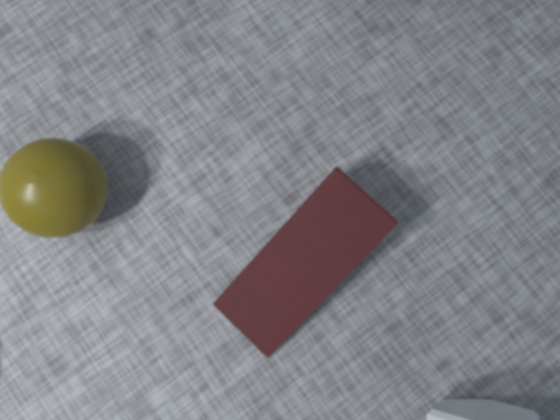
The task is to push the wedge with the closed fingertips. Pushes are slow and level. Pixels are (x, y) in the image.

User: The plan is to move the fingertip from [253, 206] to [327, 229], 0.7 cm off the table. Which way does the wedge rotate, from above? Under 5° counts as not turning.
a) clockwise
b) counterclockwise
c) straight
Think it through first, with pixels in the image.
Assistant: In the image, it goes mostly right.
The center of mass is at [318, 246].
The push's line passes above the center of mass.
Pushing right, above the center of mass, turns it clockwise.
Answer: a
